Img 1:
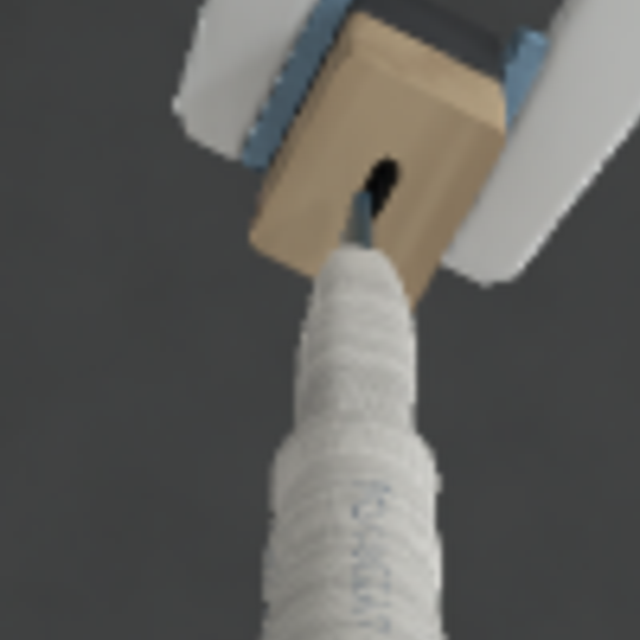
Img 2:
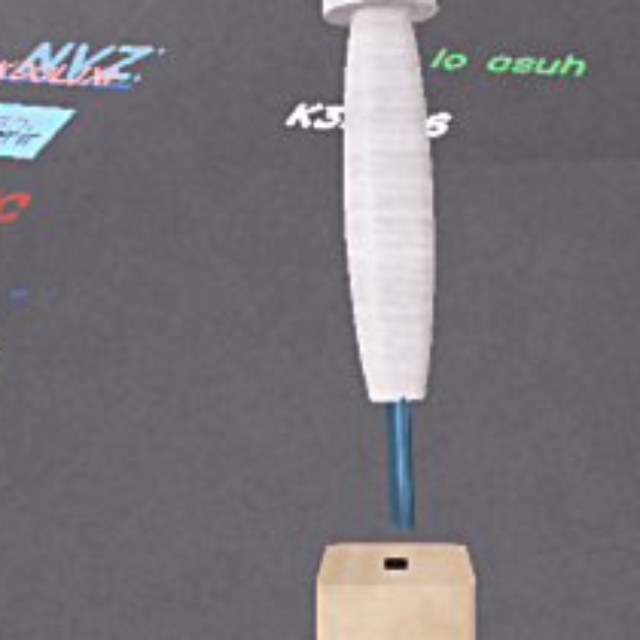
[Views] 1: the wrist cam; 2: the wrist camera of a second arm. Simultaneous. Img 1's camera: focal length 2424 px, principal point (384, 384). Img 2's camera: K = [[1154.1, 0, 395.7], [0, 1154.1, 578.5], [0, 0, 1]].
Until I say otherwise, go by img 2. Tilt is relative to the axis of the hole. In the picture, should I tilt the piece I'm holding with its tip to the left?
Yes
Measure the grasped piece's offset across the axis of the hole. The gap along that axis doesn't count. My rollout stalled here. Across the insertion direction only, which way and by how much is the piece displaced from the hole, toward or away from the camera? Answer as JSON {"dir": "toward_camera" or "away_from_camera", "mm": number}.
{"dir": "away_from_camera", "mm": 1.4}
